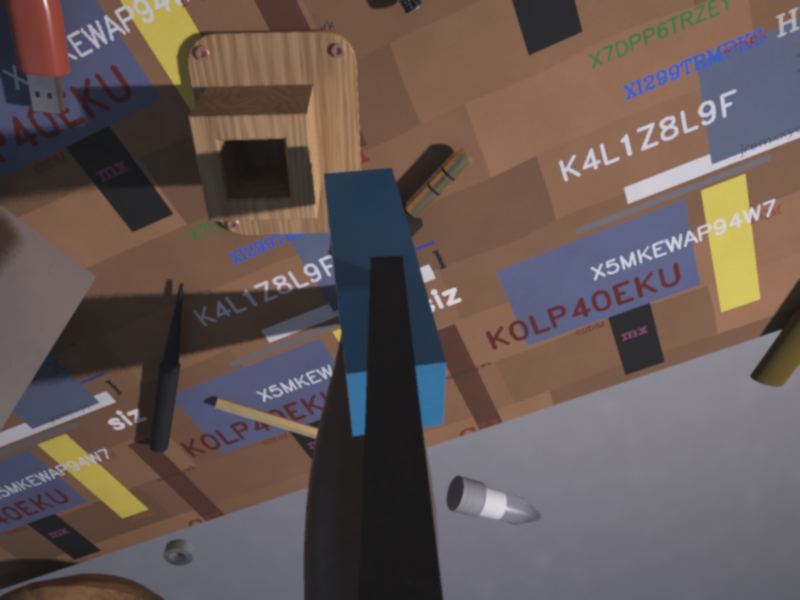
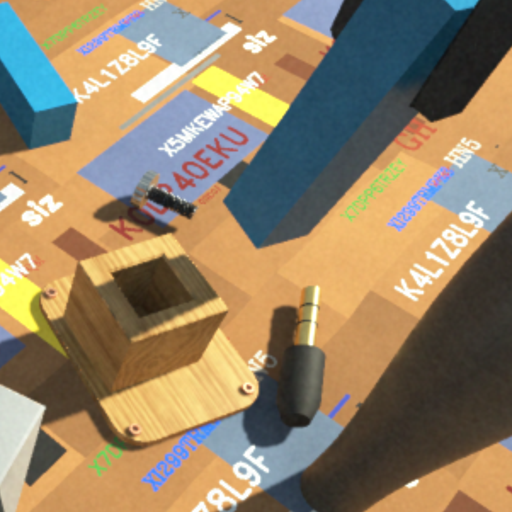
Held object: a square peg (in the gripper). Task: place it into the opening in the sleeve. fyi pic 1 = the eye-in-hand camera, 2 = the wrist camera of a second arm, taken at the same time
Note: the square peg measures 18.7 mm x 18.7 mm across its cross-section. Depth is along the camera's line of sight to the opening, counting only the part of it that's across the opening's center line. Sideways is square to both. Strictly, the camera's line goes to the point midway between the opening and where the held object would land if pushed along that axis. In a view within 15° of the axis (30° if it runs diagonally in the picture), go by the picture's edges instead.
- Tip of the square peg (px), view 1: [359, 200]
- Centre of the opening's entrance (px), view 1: [255, 170]
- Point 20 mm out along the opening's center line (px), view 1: [245, 200]
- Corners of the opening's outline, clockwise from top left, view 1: [218, 141], [283, 139], [290, 198], [229, 200]
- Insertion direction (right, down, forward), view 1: [-0.05, -0.58, 0.82]
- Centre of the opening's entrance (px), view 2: [152, 284]
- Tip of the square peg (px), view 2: [264, 218]
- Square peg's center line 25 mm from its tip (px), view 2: [316, 154]
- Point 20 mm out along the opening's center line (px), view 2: [170, 239]
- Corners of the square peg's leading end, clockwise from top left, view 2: [222, 201], [272, 188], [307, 235], [256, 249]
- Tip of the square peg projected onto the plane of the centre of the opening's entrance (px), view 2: [241, 260]
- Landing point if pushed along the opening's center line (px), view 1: [359, 173]

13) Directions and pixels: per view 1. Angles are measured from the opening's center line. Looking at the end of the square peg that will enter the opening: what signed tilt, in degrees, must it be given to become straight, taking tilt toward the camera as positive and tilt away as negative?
-4°

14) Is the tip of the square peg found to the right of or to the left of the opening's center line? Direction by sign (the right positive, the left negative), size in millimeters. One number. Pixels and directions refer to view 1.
30.8

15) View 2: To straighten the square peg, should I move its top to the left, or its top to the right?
Top to the left

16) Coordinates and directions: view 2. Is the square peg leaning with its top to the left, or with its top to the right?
Top to the right
